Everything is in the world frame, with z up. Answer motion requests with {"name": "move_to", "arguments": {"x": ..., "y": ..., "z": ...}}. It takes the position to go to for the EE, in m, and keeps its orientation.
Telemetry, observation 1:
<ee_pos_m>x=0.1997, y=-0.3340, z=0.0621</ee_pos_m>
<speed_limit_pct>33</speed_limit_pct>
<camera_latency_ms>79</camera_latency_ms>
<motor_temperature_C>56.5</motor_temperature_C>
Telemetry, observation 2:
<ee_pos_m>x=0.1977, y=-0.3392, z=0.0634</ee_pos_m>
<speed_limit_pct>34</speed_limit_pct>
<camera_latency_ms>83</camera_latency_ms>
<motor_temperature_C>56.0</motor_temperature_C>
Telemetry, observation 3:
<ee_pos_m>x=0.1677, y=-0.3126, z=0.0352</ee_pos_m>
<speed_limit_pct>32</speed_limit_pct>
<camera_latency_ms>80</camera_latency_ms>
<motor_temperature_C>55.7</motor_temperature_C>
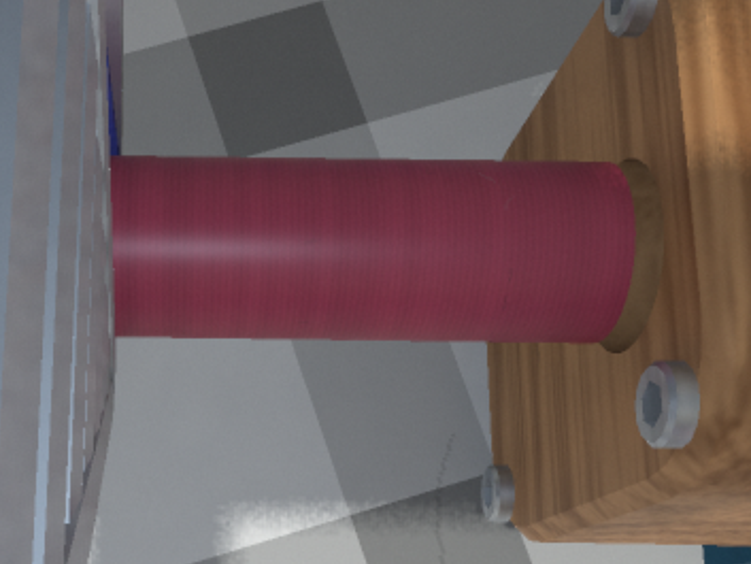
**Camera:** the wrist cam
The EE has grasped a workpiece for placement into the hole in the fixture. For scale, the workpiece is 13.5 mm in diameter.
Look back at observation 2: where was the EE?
x=0.1977, y=-0.3392, z=0.0634
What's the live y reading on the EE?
-0.3126 m
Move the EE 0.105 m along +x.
{"name": "move_to", "arguments": {"x": 0.2727, "y": -0.3126, "z": 0.0352}}
